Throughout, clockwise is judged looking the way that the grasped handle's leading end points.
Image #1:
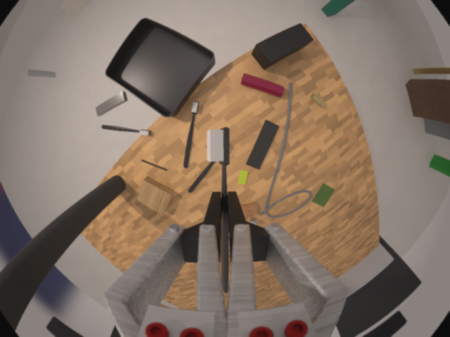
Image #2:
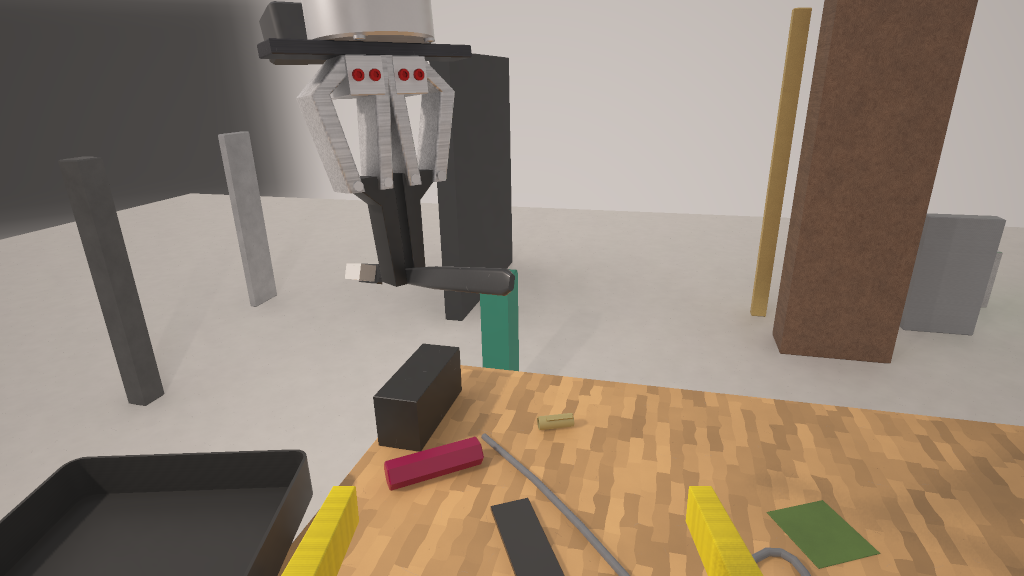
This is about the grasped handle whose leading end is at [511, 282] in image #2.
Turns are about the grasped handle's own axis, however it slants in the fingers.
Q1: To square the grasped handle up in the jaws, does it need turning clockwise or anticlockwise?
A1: clockwise
